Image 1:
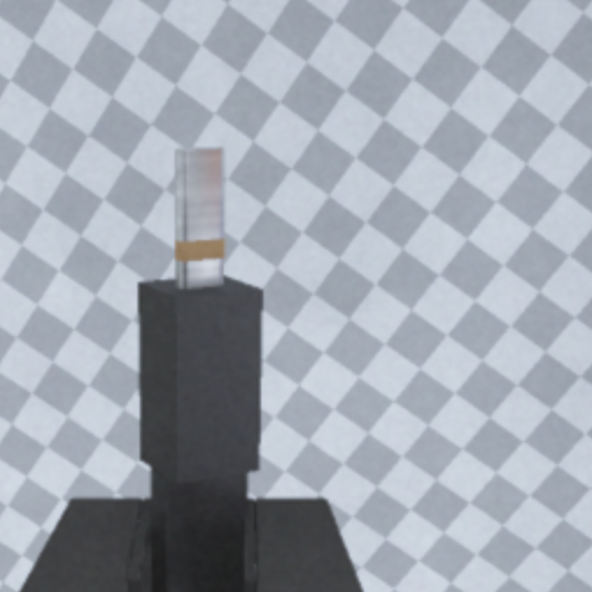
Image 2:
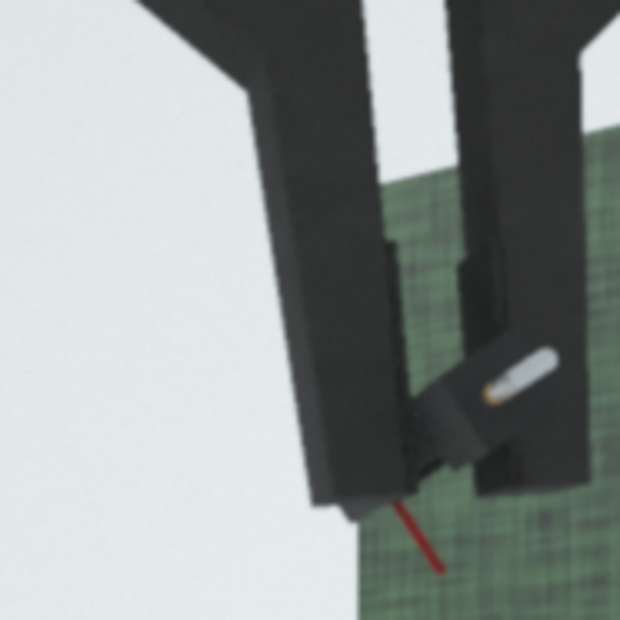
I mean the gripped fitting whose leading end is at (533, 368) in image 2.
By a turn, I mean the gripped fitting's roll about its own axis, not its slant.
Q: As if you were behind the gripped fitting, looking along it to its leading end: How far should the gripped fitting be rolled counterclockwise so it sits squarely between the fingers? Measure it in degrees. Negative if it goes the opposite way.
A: +28.8

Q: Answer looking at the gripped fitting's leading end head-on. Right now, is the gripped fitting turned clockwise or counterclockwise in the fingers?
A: Counterclockwise

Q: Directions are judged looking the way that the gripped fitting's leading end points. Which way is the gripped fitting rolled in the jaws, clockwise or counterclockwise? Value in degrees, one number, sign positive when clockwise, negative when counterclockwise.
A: +28.8
